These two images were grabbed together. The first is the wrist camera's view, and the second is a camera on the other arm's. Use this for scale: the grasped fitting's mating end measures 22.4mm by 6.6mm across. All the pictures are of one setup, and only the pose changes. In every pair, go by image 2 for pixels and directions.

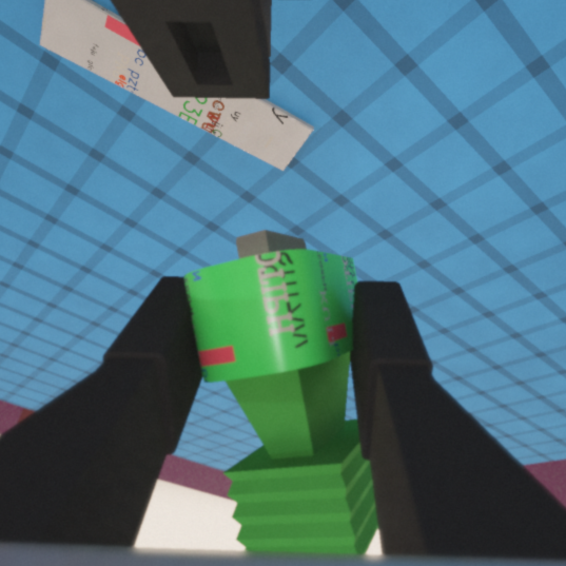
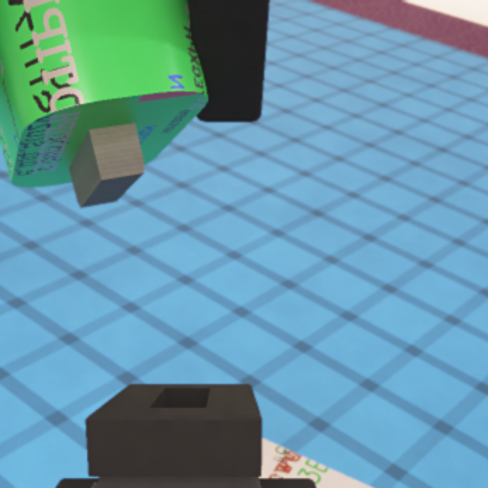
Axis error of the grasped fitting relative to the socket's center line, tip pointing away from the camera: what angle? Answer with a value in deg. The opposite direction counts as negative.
0.0
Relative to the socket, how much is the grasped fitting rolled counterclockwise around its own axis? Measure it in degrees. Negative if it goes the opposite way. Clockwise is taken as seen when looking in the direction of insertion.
19.8
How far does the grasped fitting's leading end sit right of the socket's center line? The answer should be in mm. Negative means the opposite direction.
-10.0
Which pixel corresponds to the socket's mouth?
[183, 396]
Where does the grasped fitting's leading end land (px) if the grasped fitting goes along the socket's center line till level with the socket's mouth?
[118, 384]

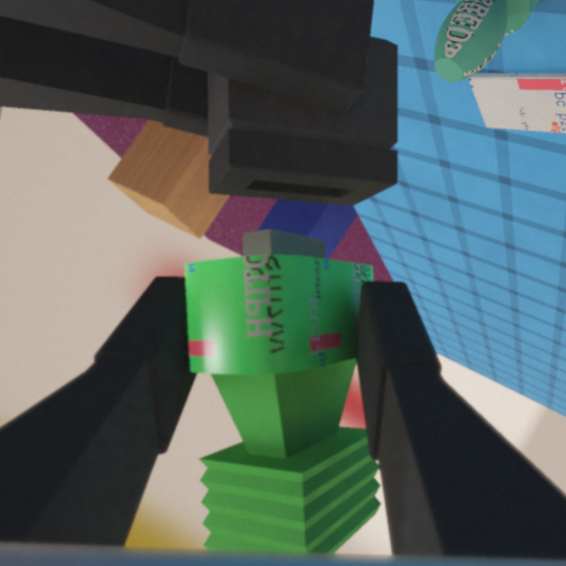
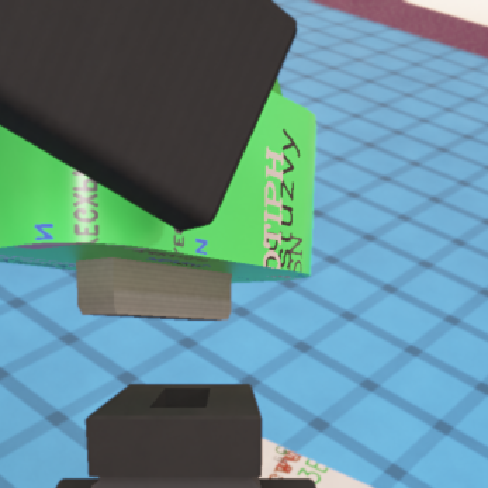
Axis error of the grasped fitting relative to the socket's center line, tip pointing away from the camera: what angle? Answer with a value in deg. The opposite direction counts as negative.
-2.7
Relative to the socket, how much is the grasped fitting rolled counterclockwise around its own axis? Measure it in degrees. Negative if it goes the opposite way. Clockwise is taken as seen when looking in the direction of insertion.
-38.7
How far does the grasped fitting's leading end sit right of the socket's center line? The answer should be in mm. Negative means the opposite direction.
-3.0
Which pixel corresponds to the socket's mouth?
[183, 396]
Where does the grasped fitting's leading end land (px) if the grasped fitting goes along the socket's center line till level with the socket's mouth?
[162, 400]
